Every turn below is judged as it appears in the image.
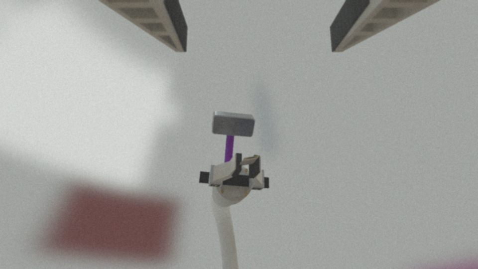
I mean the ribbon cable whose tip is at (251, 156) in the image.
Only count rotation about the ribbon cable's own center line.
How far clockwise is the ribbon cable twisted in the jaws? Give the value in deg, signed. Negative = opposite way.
-16
